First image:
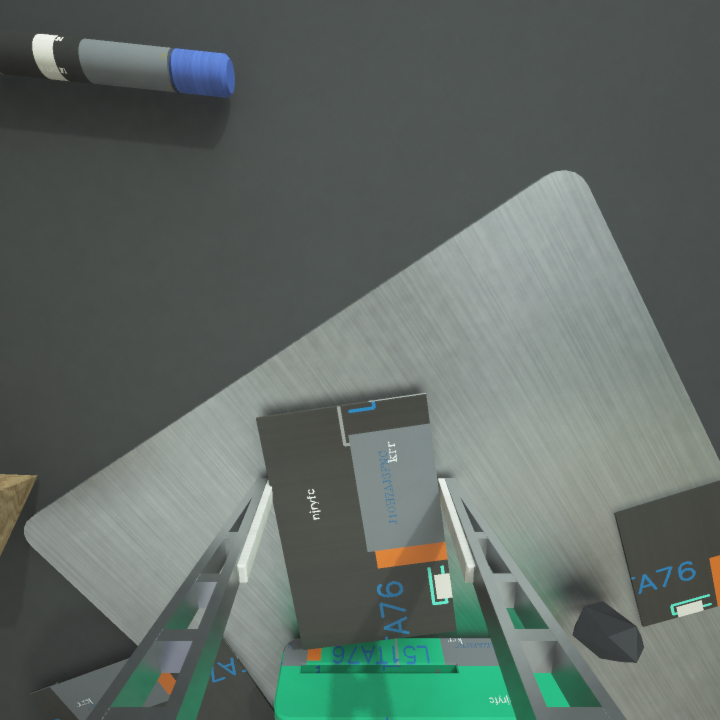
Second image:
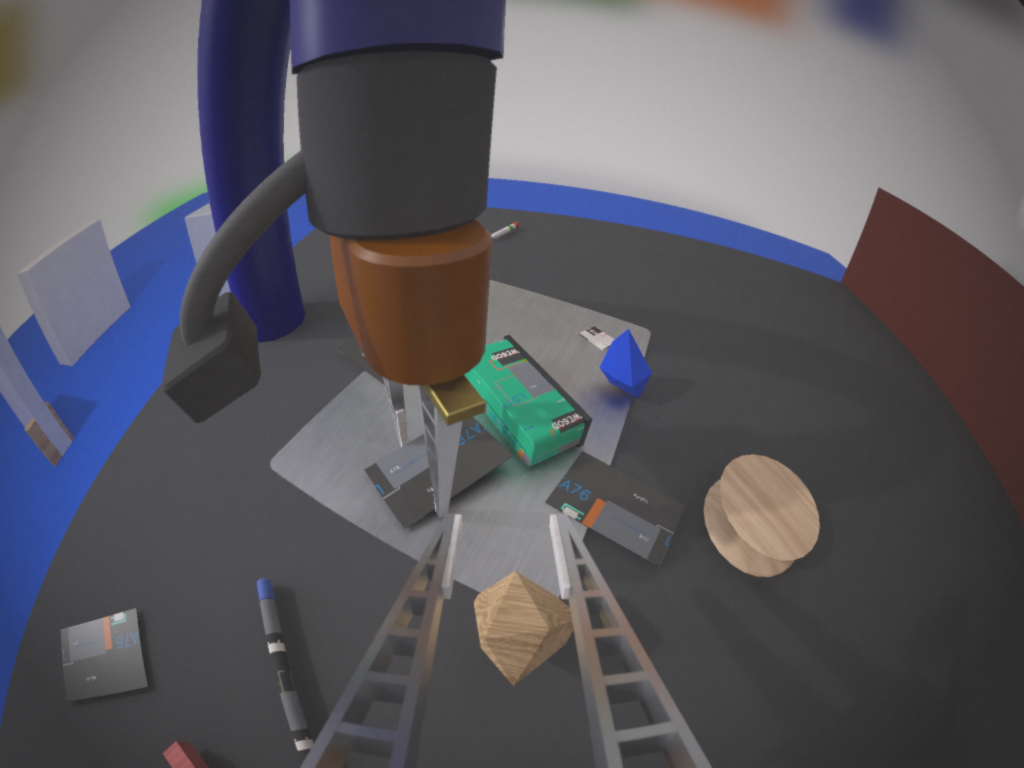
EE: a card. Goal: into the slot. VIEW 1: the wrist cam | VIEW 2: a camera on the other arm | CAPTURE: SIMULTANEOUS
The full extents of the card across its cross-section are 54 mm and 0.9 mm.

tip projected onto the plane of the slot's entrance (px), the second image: (503, 424)
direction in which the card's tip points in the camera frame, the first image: [0.15, 0.97, 0.17]
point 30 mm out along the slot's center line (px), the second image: (466, 439)

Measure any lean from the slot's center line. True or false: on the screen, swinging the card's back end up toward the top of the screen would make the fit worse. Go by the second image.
False

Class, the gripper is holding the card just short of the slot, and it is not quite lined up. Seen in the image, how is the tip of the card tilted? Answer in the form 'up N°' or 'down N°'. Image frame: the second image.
up 11°
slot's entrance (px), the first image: (378, 667)
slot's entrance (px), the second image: (503, 424)
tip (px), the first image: (379, 640)

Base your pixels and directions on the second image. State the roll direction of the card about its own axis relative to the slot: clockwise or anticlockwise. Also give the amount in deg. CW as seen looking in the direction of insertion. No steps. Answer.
0°
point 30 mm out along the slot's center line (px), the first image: (380, 601)
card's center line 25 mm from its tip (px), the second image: (458, 449)
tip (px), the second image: (487, 431)
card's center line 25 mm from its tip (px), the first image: (368, 576)

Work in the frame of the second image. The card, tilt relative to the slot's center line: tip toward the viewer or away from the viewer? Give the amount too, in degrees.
0°

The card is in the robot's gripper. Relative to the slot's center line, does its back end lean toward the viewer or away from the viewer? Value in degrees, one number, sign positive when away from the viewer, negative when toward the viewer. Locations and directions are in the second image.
0
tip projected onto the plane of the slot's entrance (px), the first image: (378, 668)

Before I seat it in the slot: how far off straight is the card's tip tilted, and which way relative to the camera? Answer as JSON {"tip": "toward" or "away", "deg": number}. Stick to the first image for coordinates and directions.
{"tip": "toward", "deg": 6}
